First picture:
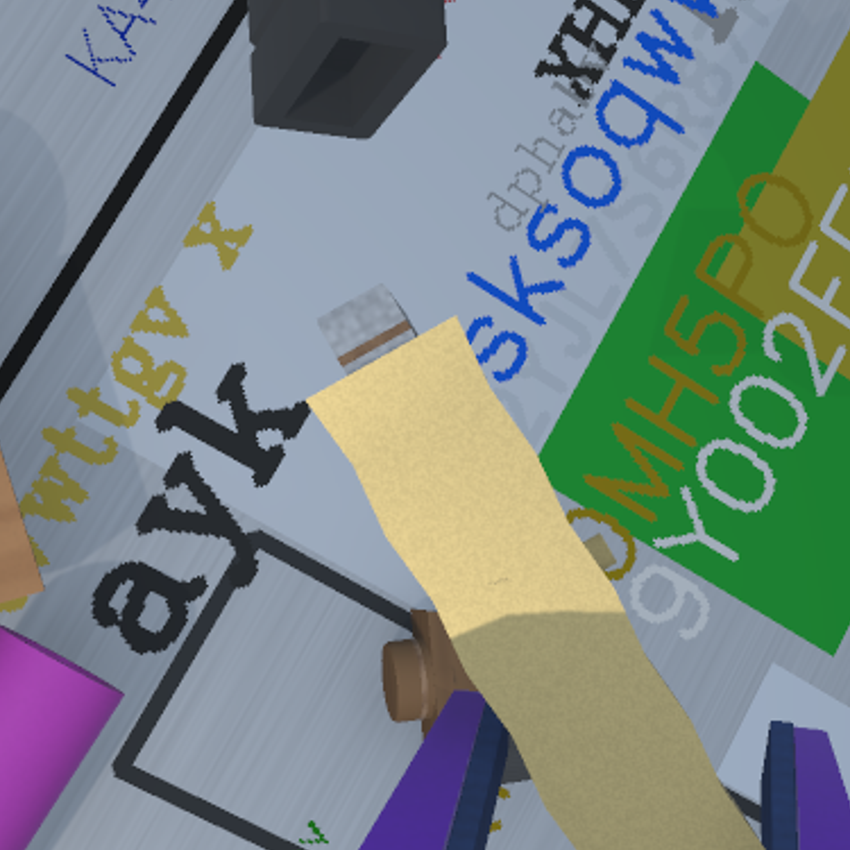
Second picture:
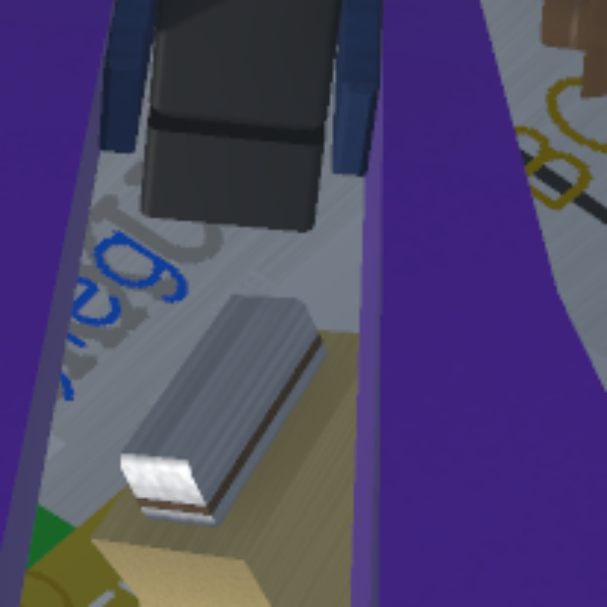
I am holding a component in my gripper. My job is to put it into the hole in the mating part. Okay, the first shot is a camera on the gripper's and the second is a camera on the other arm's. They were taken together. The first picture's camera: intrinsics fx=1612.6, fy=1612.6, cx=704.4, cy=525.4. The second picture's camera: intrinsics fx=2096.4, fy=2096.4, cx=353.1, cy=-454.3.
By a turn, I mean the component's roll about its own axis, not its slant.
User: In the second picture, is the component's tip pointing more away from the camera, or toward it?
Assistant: Toward
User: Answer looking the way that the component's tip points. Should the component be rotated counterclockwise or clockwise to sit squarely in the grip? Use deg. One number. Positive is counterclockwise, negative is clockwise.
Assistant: 5
